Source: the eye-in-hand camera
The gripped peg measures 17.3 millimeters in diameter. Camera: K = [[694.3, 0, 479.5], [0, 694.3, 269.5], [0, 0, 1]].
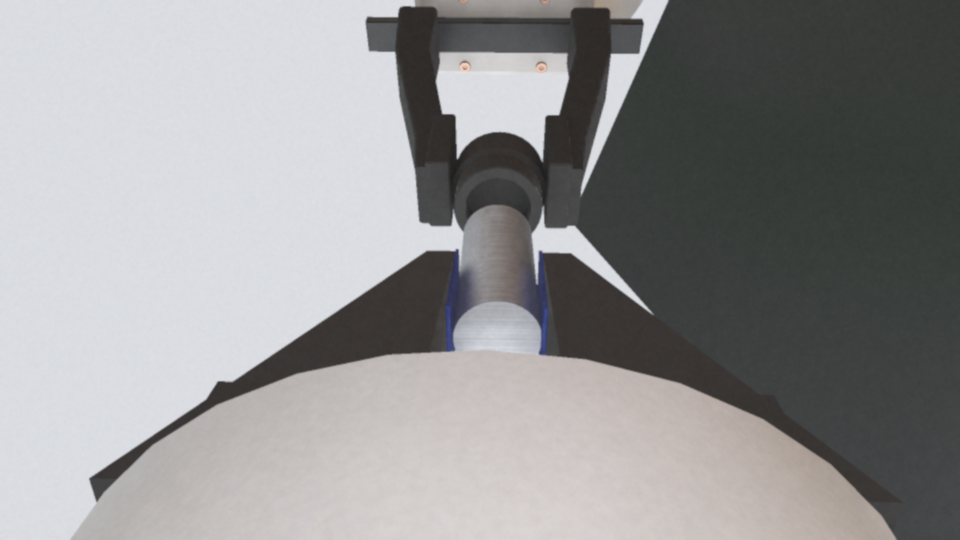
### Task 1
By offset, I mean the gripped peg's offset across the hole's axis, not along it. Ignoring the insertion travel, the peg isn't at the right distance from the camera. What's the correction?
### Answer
Move it farther from the camera.
